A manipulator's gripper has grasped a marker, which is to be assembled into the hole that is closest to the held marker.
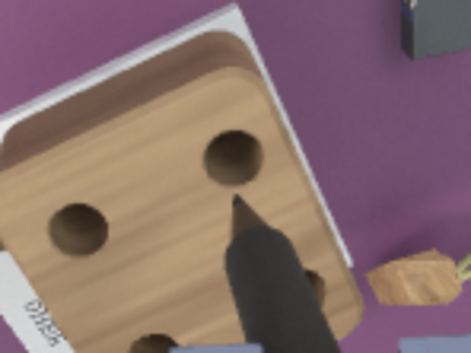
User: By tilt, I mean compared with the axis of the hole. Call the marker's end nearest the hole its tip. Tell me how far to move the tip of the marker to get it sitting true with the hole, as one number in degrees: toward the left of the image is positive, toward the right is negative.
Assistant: -2°
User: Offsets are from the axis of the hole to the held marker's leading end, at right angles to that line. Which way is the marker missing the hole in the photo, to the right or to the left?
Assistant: It's missing it to the left.
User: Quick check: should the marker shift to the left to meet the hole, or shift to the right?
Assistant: It should shift to the right.
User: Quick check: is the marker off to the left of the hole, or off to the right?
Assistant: It's off to the left.
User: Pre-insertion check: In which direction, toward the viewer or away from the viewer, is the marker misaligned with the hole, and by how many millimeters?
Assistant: Toward the viewer, 2.0 mm
